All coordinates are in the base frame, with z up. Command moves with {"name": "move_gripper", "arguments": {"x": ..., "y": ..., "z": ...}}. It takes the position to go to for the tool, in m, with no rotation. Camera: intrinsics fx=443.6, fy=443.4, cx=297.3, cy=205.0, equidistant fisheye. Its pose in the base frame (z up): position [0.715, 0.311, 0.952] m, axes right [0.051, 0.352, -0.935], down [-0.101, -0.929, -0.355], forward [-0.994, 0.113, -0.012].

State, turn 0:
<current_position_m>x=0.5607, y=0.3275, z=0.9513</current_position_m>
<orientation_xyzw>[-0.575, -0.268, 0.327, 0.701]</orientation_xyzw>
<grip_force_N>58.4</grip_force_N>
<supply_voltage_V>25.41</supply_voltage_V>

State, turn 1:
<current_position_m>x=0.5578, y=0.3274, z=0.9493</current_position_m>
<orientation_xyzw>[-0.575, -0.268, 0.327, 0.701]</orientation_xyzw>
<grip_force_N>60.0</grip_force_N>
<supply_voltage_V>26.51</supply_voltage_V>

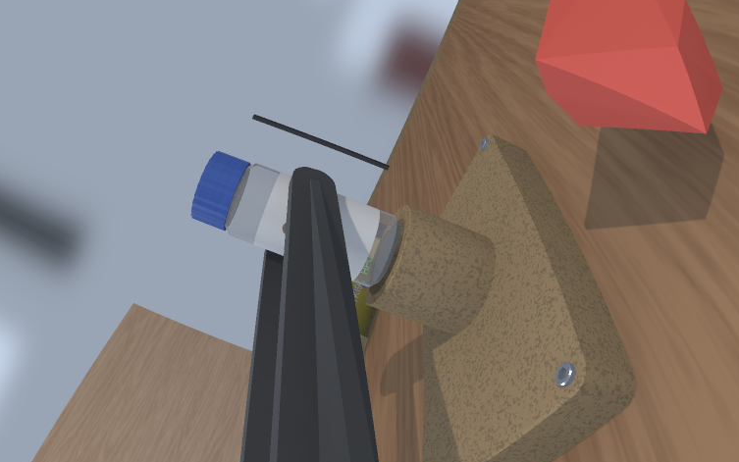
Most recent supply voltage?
26.51 V

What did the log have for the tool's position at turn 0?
x=0.5607, y=0.3275, z=0.9513
